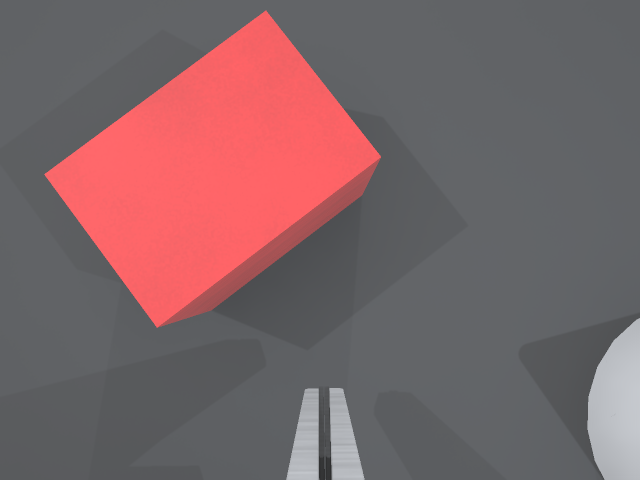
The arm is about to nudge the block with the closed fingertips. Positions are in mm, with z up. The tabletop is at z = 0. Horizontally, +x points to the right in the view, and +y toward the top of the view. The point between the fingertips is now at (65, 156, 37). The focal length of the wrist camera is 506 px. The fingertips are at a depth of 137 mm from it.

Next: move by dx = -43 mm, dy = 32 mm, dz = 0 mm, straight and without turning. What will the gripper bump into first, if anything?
The block

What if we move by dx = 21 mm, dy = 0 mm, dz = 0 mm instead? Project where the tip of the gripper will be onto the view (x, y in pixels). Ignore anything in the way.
(402, 398)
